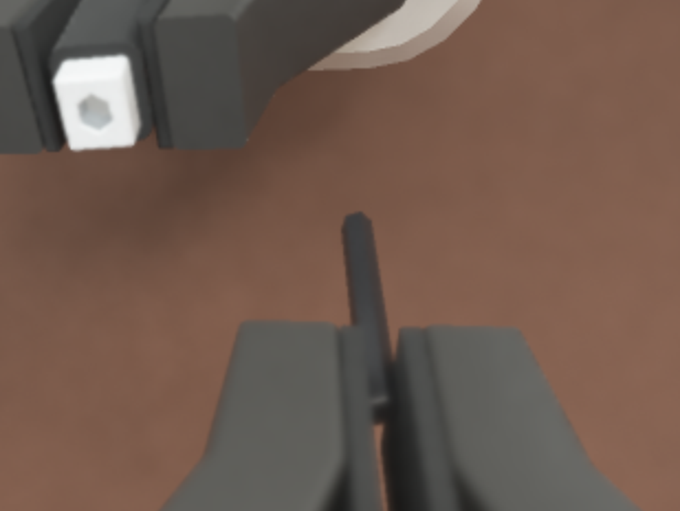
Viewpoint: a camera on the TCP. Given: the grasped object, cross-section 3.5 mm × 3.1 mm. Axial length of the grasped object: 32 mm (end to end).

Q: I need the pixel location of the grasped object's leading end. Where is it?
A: (356, 224)
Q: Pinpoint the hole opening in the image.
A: (94, 114)
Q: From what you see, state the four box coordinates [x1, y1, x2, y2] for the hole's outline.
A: [77, 96, 111, 131]
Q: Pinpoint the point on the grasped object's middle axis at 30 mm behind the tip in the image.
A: (379, 401)
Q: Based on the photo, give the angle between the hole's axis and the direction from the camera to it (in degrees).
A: 25 degrees
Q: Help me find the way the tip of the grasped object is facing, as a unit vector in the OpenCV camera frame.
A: [0.03, -0.72, 0.70]
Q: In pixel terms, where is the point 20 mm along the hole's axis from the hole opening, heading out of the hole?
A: (59, 203)
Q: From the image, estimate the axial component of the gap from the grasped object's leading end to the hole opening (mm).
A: 4.4 mm
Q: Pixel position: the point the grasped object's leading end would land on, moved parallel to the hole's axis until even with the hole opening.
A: (353, 205)
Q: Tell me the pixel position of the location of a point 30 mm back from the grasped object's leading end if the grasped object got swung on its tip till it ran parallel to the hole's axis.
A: (377, 396)
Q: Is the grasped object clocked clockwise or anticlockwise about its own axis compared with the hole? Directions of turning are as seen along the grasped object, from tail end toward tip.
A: clockwise
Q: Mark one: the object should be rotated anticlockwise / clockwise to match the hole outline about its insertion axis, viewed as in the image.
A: anticlockwise
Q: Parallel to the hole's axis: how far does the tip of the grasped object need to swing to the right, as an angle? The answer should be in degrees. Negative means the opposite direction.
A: 0
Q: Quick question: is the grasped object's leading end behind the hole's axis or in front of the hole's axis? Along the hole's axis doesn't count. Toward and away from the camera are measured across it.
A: behind
